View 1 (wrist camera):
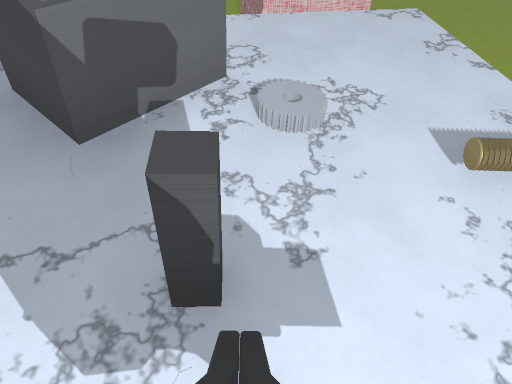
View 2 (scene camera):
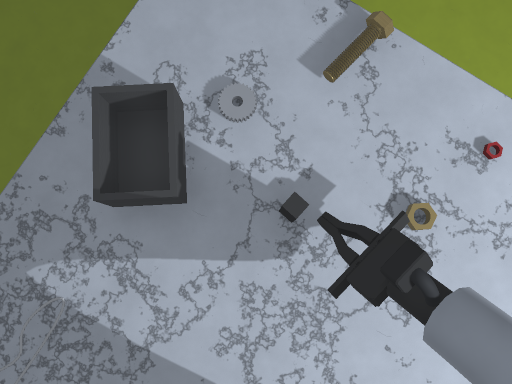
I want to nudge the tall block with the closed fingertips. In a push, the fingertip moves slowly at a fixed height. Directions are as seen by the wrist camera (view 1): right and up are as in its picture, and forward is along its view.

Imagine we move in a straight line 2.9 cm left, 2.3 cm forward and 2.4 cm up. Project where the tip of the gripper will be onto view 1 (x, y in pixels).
(174, 277)

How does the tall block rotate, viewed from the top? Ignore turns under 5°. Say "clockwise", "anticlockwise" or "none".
clockwise
